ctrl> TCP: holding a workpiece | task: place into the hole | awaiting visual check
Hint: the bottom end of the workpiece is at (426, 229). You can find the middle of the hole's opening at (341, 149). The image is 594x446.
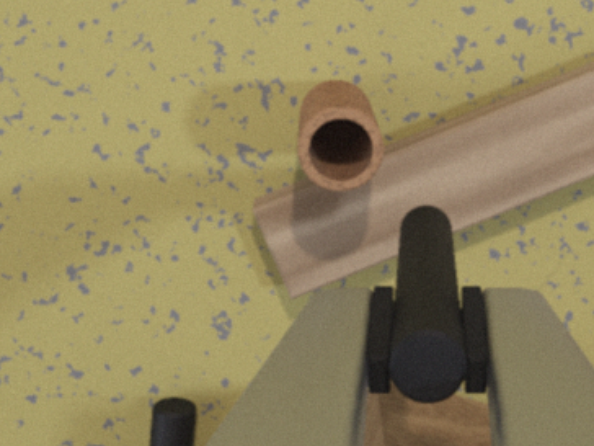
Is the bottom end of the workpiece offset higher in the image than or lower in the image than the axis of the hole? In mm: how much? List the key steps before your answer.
Leading end at (426, 229), hole at (341, 149)
Gap along the axis ≈ 2.0 mm
Pushed straight in, it lands at (424, 226)
Its miss has a component of 78.2 px down in the image
Scale that way ≈ 6.8 px/mm
Offset = 78.2 / 6.8 = 11.5 mm
Answer: lower, 11.5 mm

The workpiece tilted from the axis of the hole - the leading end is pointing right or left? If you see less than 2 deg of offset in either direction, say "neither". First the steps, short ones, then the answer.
Leading end at (426, 229)
50 mm back along its center line: (427, 358)
If it were straight, that would be at (478, 363)
The difference has a component of 50.6 px left
At about 10.09 px/mm, that's 50.6 / 10.09 = 5.0 mm
Its rear end leans asin(5.0 / 50) = 6° that way, so its leading end points right
Answer: right

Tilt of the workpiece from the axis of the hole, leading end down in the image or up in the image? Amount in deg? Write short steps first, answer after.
Leading end at (426, 229)
50 mm back along its center line: (427, 358)
If it were straight, that would be at (478, 363)
The difference has a component of 6.7 px up in the image
At about 9.67 px/mm, that's 6.7 / 9.67 = 0.7 mm
Its rear end leans asin(0.7 / 50) = 1° that way, so its leading end points down in the image
Answer: down, 1 deg

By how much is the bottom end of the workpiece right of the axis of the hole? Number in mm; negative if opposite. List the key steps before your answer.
Leading end at (426, 229), hole at (341, 149)
Gap along the axis ≈ 2.0 mm
Pushed straight in, it lands at (424, 226)
Its miss has a component of 83.1 px right
Scale that way ≈ 6.95 px/mm
Offset = 83.1 / 6.95 = 12.0 mm
Answer: 12.0

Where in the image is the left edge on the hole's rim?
(308, 150)

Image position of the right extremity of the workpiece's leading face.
(448, 229)

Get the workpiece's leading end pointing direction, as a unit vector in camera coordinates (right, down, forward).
[-0.01, -0.15, 0.99]
